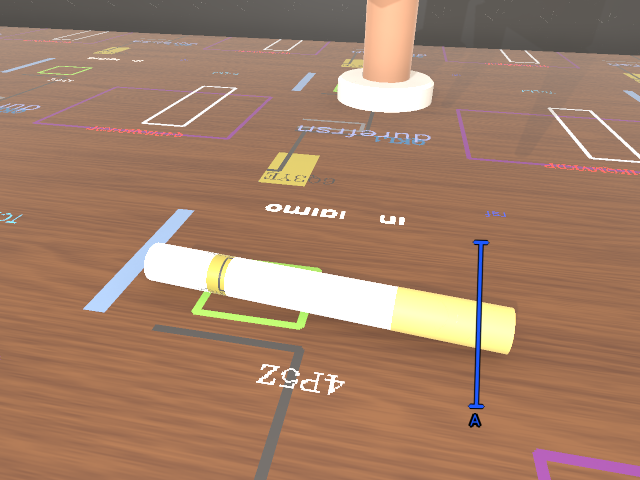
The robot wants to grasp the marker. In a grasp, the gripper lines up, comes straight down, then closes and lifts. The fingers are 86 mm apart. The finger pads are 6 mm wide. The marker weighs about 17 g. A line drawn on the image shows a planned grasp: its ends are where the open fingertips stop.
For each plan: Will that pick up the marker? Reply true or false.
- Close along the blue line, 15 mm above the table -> false
